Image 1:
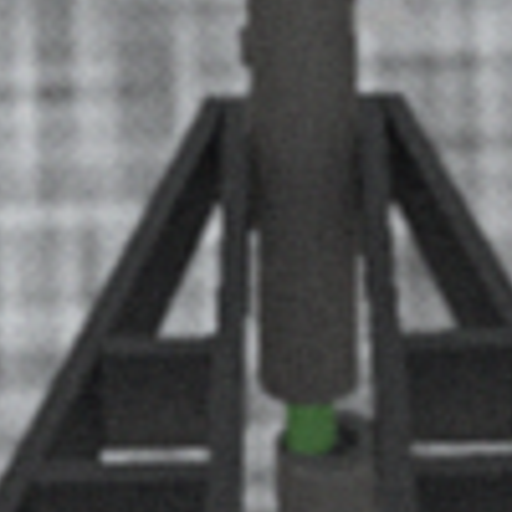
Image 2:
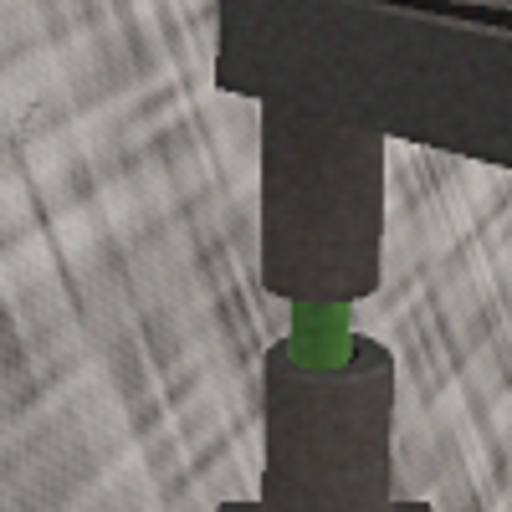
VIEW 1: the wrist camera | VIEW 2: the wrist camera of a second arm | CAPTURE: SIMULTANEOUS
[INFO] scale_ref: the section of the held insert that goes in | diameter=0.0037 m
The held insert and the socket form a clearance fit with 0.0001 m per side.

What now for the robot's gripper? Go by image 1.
Shift the held insert 1.5 mm right. Then guide it straight in.
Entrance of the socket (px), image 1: (331, 439)
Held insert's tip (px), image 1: (309, 438)
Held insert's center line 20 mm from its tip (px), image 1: (305, 185)
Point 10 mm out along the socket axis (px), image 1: (329, 315)
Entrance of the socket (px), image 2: (328, 352)
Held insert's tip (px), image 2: (319, 359)
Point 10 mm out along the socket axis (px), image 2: (330, 199)
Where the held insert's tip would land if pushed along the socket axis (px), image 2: (319, 361)
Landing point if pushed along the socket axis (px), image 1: (309, 440)

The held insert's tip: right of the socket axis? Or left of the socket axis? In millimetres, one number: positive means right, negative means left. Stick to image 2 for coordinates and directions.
-0.5
